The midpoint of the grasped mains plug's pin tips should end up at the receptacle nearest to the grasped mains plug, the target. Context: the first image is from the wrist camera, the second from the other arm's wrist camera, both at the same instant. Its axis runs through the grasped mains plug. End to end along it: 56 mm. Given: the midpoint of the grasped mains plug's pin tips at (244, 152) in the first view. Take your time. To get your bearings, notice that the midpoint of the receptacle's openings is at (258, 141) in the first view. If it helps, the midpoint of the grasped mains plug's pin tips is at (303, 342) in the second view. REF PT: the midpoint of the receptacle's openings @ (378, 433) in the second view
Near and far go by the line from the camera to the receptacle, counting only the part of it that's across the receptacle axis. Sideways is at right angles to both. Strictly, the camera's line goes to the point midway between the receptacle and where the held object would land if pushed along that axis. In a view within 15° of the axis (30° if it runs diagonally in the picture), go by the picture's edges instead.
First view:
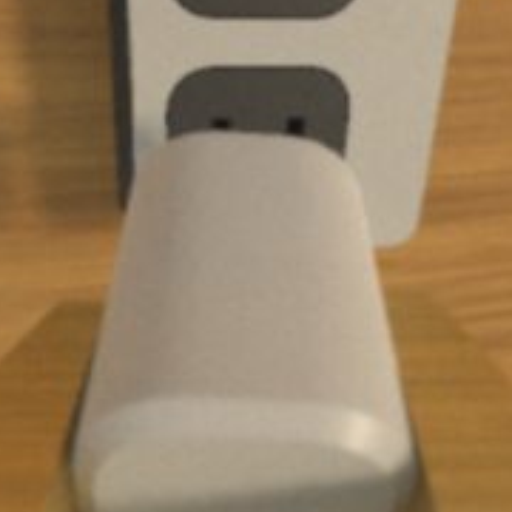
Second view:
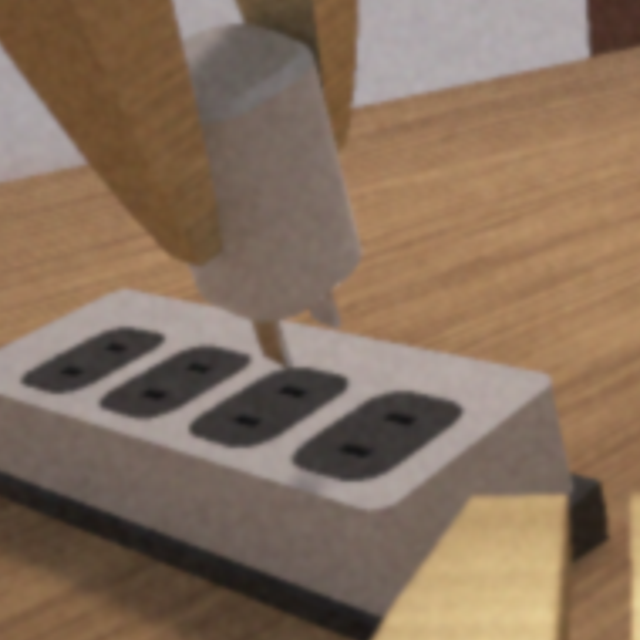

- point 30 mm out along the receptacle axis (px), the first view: (297, 212)
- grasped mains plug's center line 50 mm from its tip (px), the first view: (241, 457)
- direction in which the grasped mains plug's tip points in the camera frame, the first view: [0.02, -0.66, 0.75]
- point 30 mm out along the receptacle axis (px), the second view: (337, 292)
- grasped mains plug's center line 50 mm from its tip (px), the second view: (226, 97)
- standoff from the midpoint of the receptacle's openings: 22.0 mm
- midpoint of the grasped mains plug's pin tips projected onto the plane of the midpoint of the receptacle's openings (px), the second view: (335, 443)
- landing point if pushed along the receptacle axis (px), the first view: (222, 108)
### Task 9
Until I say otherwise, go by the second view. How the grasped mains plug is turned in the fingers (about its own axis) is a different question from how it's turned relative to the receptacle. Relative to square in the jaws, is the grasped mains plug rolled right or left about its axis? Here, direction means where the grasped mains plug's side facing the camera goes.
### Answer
left
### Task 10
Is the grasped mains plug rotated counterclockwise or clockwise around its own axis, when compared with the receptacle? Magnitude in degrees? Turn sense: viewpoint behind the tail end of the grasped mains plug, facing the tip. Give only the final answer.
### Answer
clockwise, 1°
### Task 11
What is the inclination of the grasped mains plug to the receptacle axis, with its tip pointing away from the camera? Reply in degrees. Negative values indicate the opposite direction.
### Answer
+15
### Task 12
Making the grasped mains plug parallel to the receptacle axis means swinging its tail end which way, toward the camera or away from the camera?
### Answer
away
